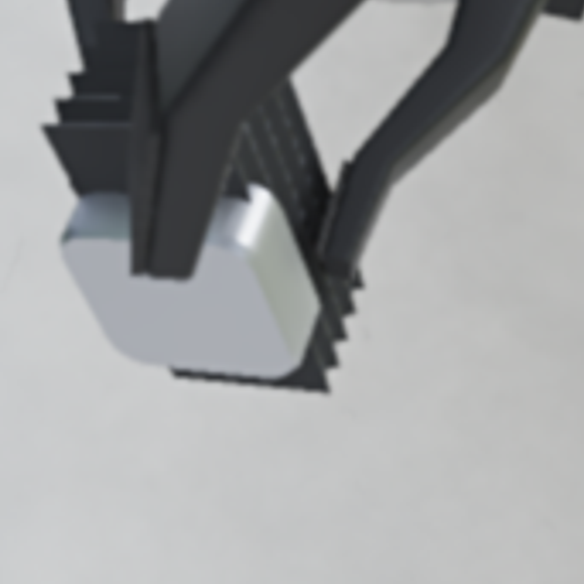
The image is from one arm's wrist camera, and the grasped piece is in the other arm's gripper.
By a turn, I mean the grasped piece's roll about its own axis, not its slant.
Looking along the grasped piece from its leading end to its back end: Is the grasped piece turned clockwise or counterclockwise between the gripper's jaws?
counterclockwise
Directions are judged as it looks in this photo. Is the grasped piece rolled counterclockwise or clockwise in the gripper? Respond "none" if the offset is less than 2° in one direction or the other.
counterclockwise
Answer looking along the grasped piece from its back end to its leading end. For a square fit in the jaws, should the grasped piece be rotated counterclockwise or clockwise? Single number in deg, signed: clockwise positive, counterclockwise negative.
-20
